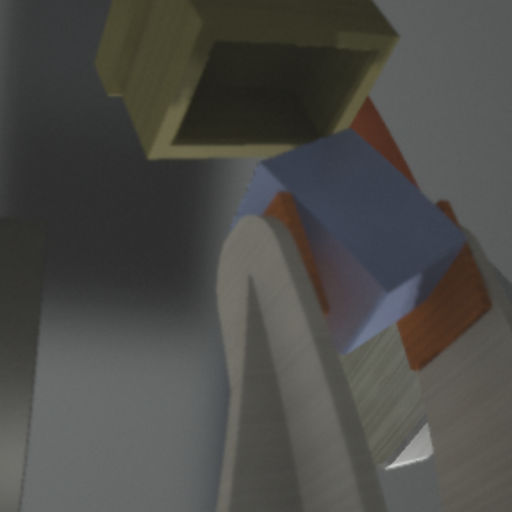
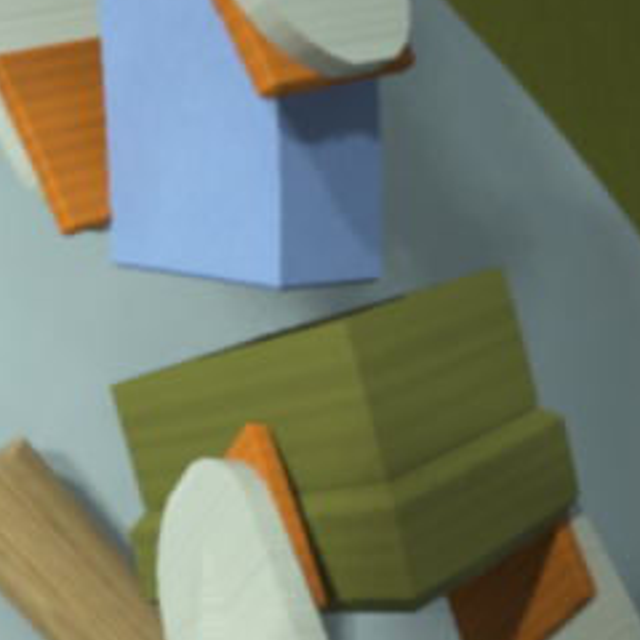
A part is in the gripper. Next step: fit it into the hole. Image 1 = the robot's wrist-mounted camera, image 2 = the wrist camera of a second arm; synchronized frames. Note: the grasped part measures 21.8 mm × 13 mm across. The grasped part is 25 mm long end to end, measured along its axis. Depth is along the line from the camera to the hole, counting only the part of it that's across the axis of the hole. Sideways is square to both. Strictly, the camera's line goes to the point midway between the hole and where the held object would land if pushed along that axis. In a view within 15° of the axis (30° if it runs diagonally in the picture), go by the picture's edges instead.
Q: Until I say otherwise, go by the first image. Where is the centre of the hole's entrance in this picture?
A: (276, 97)
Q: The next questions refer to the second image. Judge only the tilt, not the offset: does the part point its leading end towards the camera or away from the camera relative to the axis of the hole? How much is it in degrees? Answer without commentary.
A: 8.4° away
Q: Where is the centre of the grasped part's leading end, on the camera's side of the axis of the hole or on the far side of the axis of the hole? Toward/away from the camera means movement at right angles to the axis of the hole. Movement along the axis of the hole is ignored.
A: Camera's side
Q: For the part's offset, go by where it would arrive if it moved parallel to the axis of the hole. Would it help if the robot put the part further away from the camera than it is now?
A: Yes
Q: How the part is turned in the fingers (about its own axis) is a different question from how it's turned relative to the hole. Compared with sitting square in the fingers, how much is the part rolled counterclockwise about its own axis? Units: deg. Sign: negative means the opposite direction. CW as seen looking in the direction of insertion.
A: 2.0
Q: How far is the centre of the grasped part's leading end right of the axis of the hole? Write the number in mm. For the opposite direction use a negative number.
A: -3.9
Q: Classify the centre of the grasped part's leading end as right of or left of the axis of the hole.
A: Left
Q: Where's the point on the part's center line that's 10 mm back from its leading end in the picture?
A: (240, 158)
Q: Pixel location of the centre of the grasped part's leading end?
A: (242, 273)
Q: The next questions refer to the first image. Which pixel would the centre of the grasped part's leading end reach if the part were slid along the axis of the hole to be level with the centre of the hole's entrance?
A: (274, 145)
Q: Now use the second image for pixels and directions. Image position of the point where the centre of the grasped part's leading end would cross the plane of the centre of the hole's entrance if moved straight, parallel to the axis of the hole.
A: (263, 341)
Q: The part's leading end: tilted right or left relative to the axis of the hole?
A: Left
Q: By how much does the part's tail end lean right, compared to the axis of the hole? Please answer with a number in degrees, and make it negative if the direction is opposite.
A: 18.6
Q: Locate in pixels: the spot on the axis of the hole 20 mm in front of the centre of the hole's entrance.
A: (234, 125)
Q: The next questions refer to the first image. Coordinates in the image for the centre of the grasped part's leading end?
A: (290, 176)
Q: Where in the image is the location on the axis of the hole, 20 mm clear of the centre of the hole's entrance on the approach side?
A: (336, 211)
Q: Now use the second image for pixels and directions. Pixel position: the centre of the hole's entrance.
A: (301, 327)
